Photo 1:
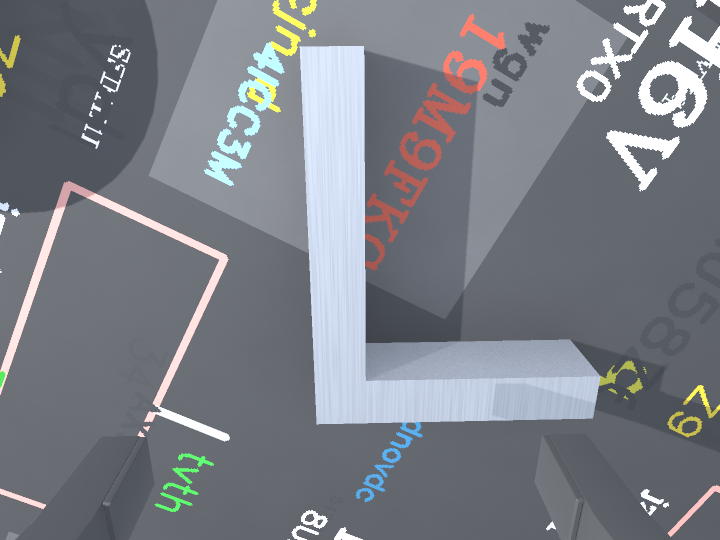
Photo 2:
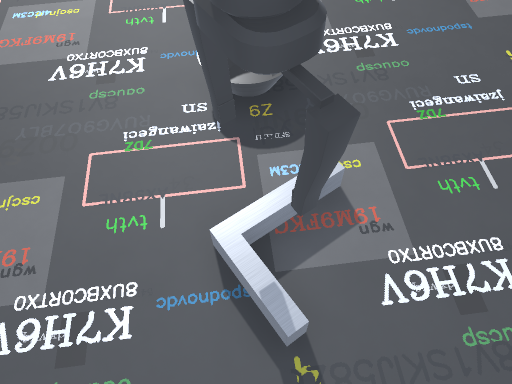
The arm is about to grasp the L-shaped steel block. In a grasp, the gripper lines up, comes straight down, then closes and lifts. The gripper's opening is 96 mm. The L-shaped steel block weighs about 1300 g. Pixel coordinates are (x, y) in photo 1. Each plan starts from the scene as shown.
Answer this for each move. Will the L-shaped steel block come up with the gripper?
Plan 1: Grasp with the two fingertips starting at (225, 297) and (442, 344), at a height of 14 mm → No.
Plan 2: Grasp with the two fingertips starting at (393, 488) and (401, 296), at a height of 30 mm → No.
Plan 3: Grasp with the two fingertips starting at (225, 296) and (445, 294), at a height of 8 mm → Yes.
